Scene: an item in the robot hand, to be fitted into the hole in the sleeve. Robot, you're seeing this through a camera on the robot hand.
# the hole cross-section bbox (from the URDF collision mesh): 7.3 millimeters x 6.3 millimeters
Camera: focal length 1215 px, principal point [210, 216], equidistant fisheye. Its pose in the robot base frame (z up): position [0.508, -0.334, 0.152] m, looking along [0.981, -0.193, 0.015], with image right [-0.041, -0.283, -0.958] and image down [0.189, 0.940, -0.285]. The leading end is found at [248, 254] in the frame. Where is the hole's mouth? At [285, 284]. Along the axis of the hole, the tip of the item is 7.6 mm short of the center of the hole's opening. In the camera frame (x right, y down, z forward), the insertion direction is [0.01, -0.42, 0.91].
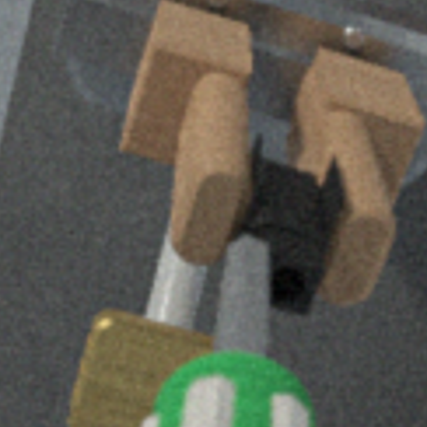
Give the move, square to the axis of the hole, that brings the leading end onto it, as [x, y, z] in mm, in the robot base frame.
[5.1, 5.4, -8.4]

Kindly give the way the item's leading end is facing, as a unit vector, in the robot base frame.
[0.80, -0.59, 0.07]

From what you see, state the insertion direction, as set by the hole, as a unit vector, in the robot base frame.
[0.81, -0.57, 0.12]

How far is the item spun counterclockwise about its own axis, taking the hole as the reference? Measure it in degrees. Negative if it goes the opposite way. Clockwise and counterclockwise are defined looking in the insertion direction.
-6

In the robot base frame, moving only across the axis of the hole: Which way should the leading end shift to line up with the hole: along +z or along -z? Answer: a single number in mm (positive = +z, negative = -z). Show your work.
Move right ≈ 5.5 mm, along [-0.10, -0.34, -0.93]
Move to the far side ≈ 9.8 mm, along [0.57, 0.75, -0.34]
z: 5.5 × -0.93 + 9.8 × -0.34 = -8.4 mm
So: -8.4

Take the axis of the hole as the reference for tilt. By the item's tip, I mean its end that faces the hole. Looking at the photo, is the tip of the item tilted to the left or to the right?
To the right.

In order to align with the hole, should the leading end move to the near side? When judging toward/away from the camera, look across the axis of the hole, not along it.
no

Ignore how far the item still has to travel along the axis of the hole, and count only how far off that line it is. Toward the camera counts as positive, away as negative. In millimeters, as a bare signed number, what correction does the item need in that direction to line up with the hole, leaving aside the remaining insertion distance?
-9.8

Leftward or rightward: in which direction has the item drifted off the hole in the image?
Leftward

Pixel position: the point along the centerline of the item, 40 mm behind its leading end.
[235, 398]

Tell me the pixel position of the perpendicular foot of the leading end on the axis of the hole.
[287, 307]

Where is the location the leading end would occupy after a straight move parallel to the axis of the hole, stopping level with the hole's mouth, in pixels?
[247, 233]

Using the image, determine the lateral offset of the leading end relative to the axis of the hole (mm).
11.2 mm
